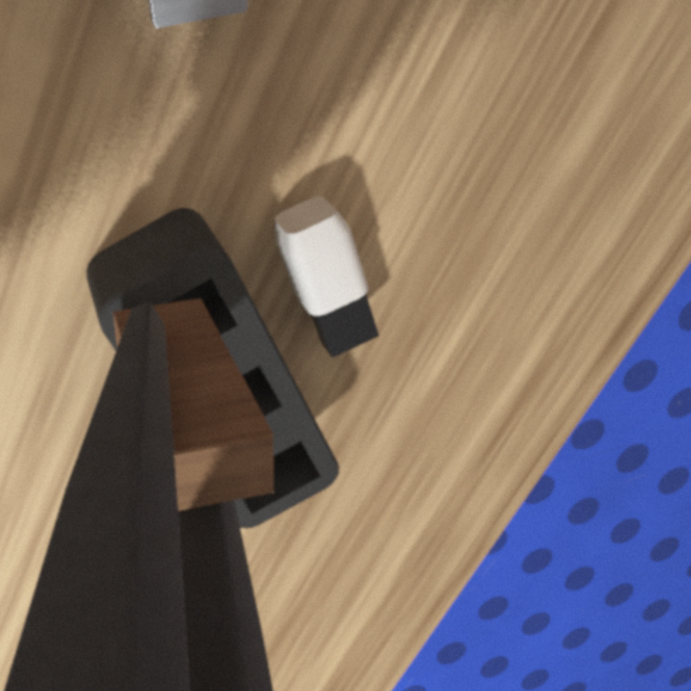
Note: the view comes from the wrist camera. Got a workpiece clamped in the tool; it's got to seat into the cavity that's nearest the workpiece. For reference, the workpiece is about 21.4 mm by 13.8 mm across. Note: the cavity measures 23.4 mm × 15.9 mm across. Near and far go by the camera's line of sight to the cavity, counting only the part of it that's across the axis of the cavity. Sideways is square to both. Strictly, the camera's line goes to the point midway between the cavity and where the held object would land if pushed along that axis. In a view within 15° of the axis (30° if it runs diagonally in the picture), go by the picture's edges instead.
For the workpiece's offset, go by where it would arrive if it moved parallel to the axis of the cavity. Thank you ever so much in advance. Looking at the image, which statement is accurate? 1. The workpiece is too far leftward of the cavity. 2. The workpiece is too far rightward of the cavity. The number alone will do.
1
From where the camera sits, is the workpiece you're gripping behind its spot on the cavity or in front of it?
In front
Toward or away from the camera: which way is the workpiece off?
Toward the camera
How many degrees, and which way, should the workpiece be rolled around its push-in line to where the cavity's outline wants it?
24° counterclockwise.
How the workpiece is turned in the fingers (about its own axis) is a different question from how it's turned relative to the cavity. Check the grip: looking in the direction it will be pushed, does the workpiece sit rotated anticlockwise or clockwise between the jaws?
It sits rotated clockwise between the jaws.
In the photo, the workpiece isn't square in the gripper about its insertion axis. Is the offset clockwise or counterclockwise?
Clockwise
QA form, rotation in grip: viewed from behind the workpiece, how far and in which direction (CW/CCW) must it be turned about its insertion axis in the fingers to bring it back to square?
24° CCW
